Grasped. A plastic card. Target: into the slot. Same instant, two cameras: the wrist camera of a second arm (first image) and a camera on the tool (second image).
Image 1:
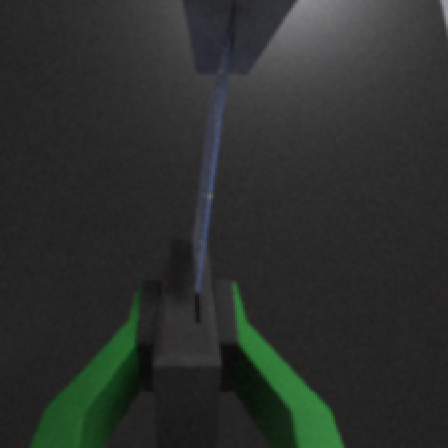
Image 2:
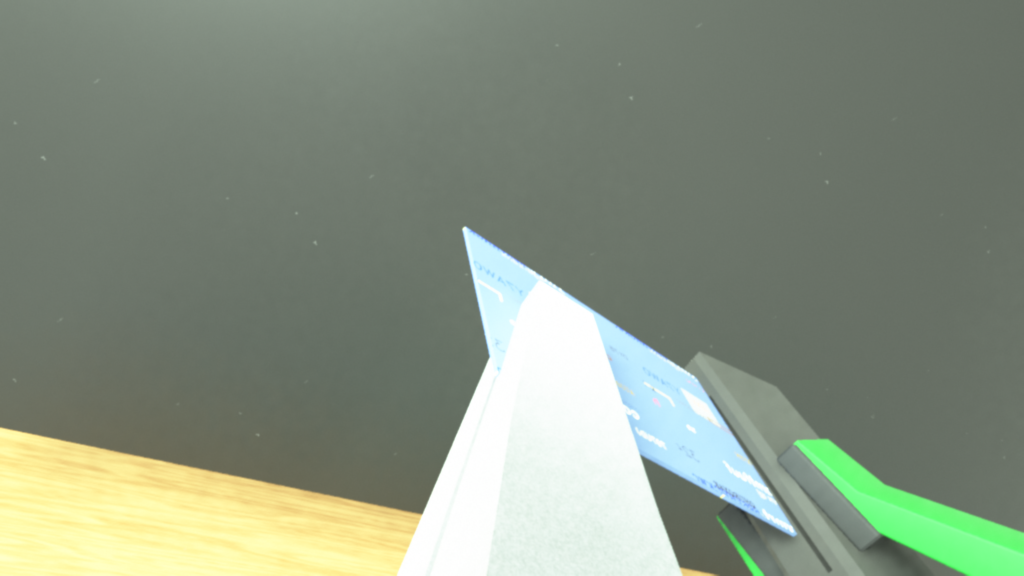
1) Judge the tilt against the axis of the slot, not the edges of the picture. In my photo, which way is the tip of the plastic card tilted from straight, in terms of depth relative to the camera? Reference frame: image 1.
Toward the camera

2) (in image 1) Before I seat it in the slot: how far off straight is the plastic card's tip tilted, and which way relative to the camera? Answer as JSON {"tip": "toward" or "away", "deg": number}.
{"tip": "toward", "deg": 5}

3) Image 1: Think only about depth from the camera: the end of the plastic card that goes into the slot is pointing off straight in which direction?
Toward the camera

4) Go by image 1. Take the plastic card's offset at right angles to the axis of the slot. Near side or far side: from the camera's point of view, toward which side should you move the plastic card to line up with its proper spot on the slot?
Near side

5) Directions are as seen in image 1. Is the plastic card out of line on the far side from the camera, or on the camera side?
On the far side from the camera, 8 mm.

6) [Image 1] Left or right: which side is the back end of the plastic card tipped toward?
Right
